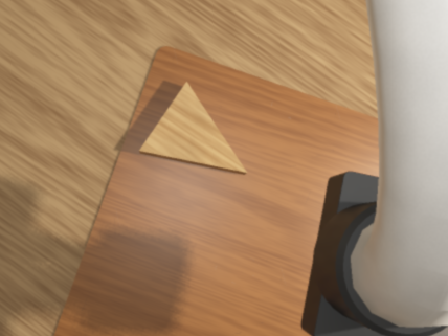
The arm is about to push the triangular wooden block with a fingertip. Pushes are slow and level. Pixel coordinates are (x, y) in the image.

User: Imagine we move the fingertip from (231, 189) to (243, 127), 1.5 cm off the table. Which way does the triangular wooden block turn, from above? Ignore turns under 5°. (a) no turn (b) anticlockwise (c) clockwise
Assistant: b

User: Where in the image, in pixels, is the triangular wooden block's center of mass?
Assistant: (190, 136)

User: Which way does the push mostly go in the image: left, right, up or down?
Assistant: up
